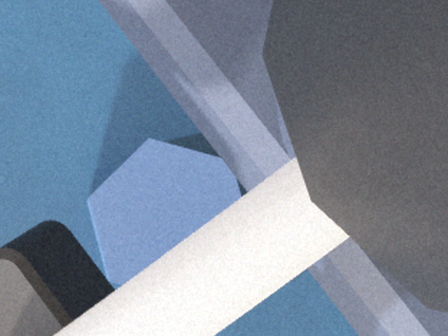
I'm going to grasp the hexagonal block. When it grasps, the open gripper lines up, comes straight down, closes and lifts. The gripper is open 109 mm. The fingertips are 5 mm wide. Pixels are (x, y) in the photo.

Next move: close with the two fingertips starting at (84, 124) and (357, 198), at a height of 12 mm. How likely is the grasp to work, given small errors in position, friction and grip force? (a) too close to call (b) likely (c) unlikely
c
